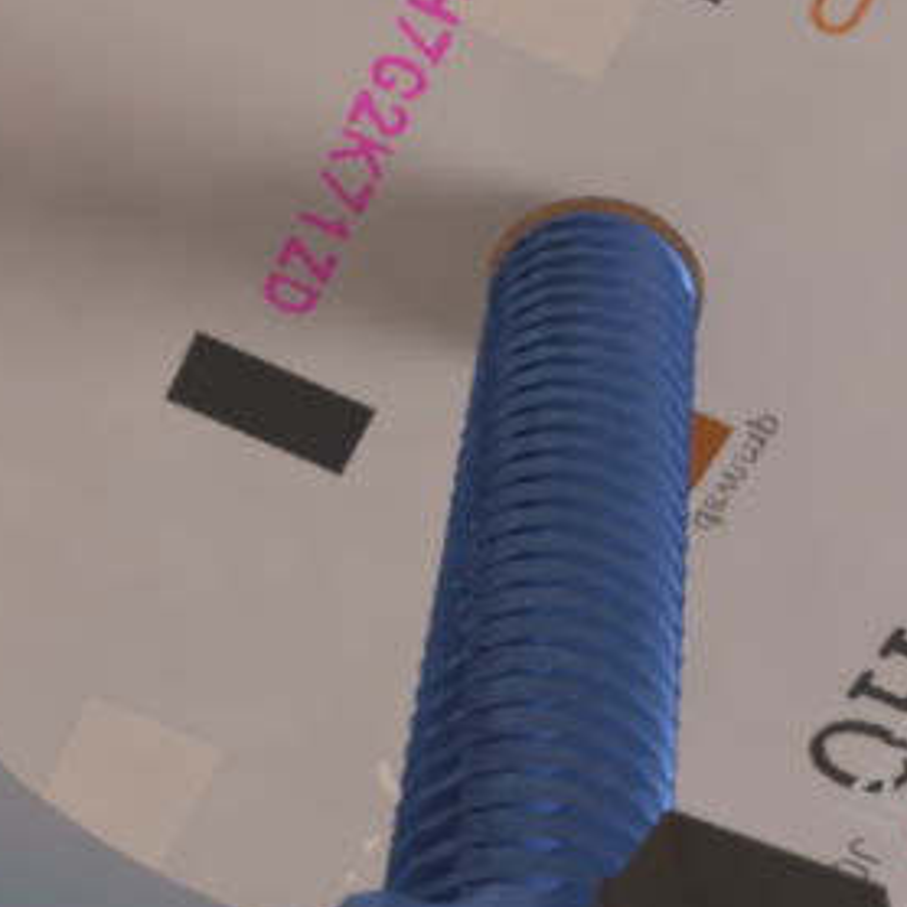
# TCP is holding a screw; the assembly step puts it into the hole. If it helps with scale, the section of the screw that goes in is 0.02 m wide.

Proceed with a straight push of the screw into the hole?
Yes. It's lined up and straight, so push it straight in.
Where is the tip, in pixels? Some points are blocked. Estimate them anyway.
x=593, y=299
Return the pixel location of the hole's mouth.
x=594, y=293
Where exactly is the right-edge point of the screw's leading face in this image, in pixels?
x=687, y=310
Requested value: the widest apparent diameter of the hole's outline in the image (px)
219 px
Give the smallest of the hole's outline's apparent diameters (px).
188 px
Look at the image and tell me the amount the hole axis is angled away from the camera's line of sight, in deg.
30.8°
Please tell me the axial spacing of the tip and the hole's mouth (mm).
1 mm
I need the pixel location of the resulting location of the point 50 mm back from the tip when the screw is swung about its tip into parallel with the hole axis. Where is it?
x=553, y=629
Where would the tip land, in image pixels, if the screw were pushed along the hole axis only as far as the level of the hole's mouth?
x=594, y=292
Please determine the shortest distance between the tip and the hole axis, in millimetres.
0 mm
